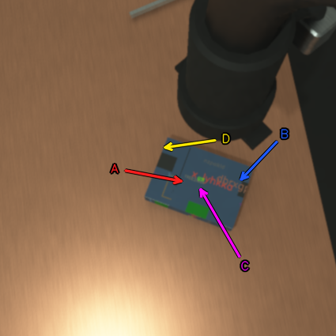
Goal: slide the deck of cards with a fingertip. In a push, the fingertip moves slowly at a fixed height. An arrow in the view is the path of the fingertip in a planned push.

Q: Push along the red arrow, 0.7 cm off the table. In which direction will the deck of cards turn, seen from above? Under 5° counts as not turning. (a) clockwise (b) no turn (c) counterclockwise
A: b
